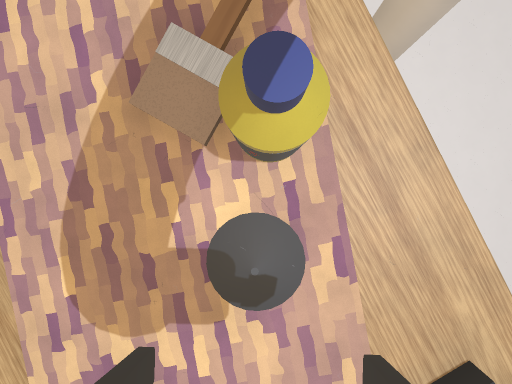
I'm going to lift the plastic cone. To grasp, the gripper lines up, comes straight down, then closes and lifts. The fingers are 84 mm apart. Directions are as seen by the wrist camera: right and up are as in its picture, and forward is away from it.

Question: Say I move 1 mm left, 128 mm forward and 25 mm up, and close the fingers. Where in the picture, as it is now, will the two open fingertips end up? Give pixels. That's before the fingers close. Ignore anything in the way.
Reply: (201, 249) and (310, 252)

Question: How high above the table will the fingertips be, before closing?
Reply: 20 mm

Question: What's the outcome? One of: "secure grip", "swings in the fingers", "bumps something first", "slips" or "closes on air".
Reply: slips

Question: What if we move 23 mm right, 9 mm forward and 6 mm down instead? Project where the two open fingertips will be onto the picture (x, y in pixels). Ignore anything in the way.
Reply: (213, 367) and (409, 374)

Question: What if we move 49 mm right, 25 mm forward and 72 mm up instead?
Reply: (272, 187) and (450, 192)

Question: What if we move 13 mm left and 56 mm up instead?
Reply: (121, 226) and (329, 232)
